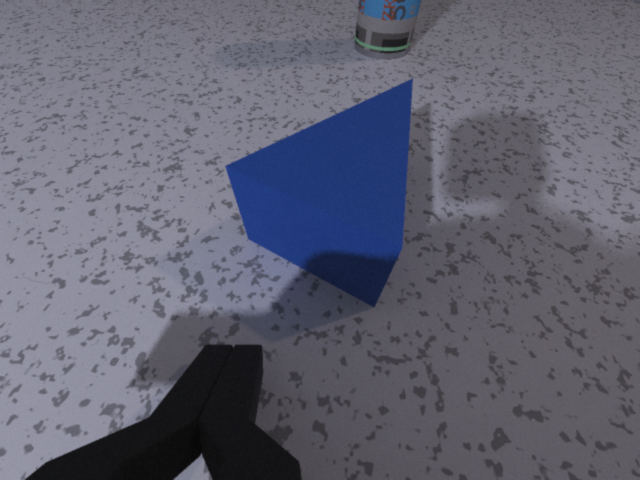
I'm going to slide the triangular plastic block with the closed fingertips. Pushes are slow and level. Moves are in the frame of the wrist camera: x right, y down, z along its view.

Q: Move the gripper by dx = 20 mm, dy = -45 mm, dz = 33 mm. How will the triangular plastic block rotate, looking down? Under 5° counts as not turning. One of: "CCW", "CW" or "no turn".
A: CW
